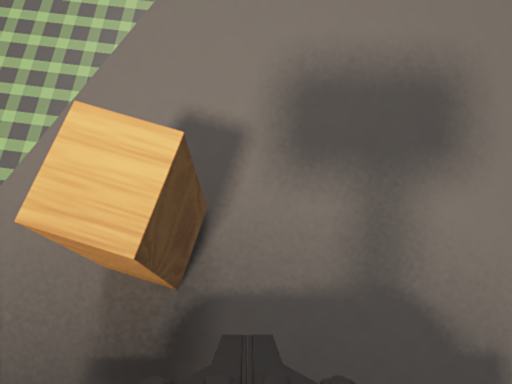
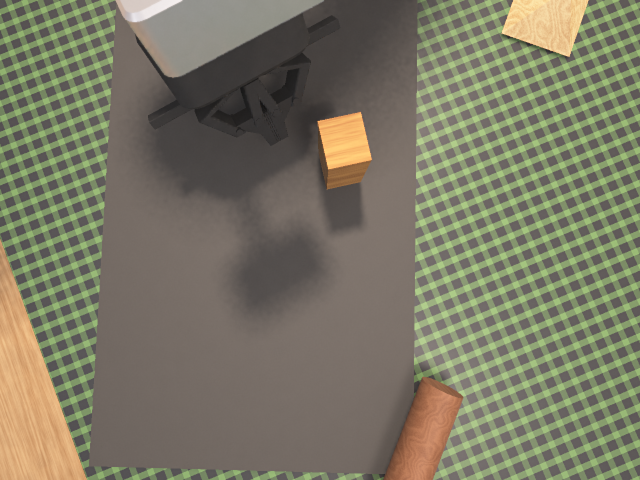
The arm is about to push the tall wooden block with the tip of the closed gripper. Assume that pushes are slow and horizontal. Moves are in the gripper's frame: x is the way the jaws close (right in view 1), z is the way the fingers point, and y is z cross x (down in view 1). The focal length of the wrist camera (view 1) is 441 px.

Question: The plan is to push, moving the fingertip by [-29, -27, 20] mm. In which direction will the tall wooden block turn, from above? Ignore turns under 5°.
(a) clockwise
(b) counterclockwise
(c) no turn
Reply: a
